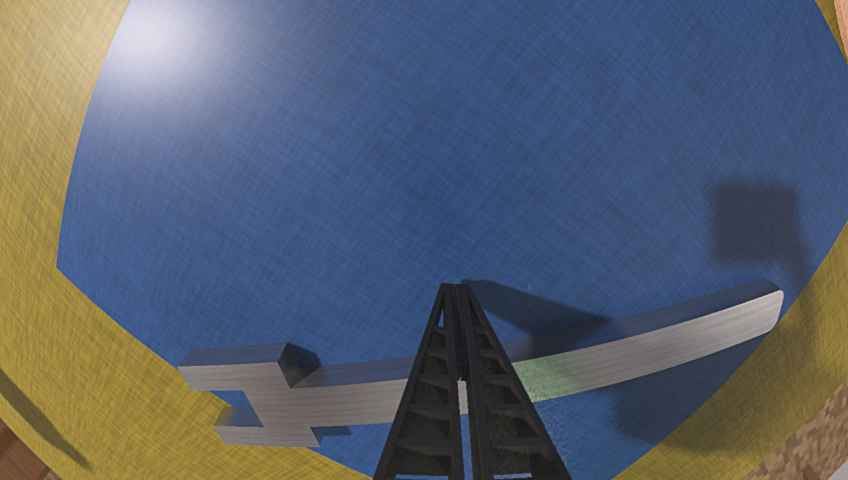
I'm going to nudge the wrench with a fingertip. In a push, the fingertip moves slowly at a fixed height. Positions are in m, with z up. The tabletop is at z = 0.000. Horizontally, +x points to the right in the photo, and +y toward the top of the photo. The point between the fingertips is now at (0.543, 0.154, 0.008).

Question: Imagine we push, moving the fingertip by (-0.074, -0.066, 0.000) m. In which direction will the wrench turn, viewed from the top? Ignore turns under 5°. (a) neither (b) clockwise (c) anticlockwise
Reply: c
